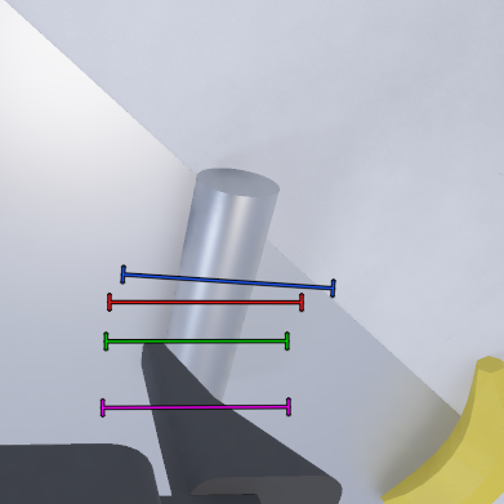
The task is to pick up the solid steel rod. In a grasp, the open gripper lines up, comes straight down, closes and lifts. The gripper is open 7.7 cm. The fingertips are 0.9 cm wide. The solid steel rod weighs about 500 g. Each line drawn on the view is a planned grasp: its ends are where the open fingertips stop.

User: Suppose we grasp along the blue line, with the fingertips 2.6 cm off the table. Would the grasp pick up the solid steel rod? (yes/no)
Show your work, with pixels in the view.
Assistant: Open fingertips: (123, 274) and (333, 288)
Way in: clear.
The fingers overlap it by 0.2 cm from their tips.
They meet a corner or a slope.
That's too steep for friction to hold.
Answer: no
